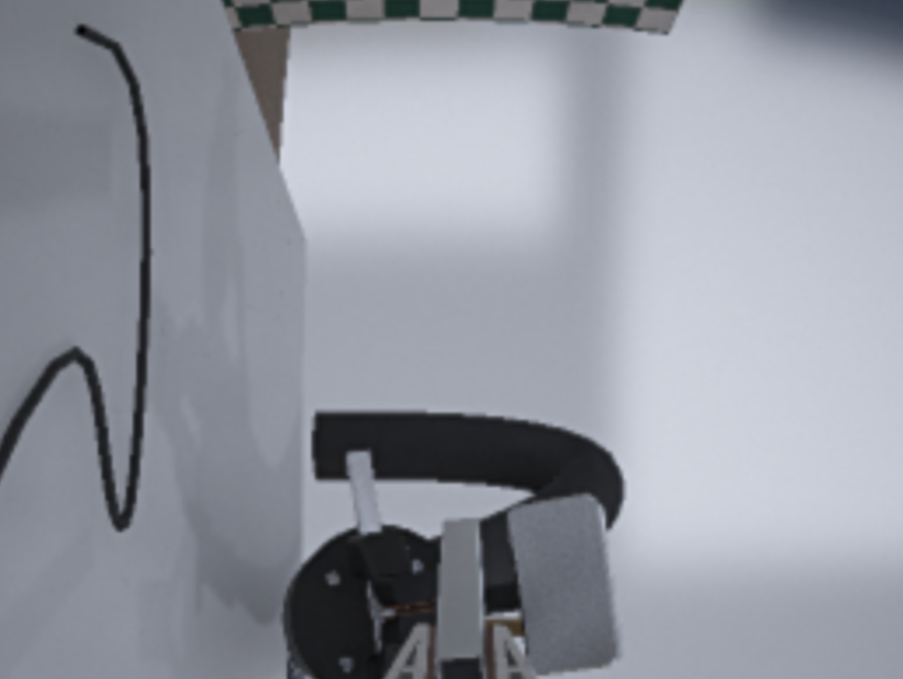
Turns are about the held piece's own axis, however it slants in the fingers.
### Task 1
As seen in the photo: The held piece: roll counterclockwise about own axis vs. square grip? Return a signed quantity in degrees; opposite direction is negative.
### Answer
6

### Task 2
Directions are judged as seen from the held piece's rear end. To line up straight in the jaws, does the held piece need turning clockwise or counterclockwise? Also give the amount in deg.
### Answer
clockwise, 6°

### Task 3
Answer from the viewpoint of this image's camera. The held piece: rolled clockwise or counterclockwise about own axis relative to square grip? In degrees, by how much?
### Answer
counterclockwise, 6°

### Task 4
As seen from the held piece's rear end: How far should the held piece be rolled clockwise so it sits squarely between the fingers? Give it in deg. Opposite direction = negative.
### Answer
6
